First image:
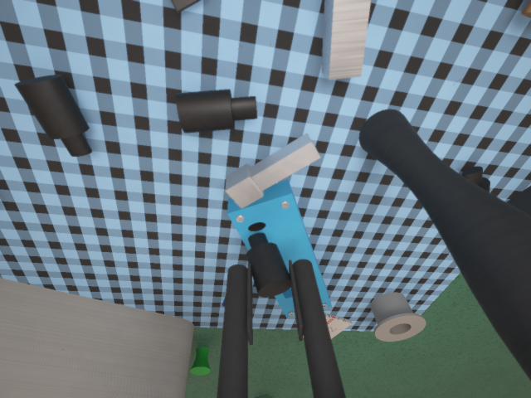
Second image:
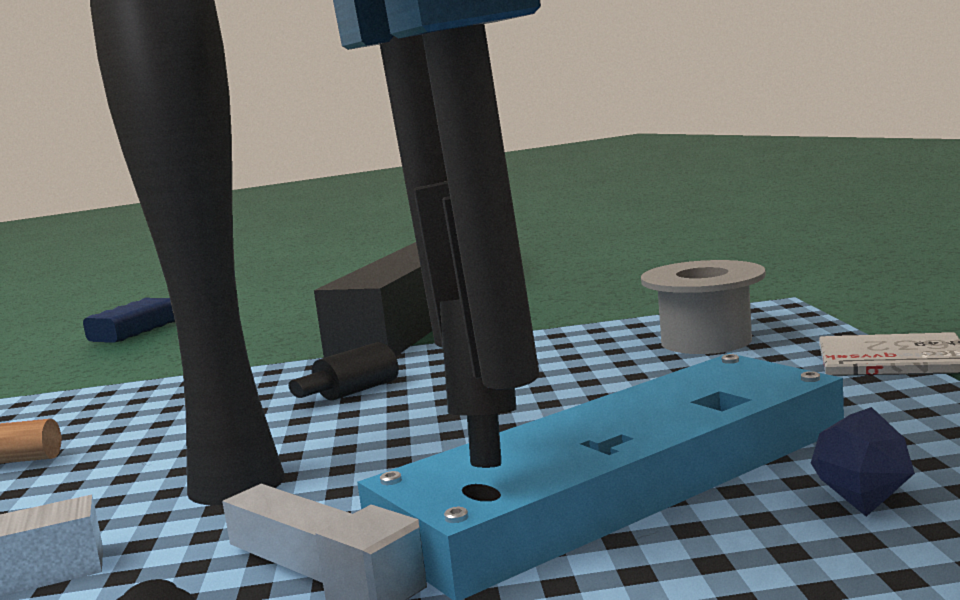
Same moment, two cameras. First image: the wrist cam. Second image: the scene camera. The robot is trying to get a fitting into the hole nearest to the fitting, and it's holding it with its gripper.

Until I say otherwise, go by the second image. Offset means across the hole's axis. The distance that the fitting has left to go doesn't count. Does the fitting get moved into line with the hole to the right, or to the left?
left
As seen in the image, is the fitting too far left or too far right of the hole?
Too far right
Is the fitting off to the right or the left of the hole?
It's off to the right.
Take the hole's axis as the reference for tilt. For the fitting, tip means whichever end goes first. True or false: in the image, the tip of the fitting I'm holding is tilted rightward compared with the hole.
False
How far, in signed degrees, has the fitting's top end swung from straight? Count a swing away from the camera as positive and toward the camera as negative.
+14°
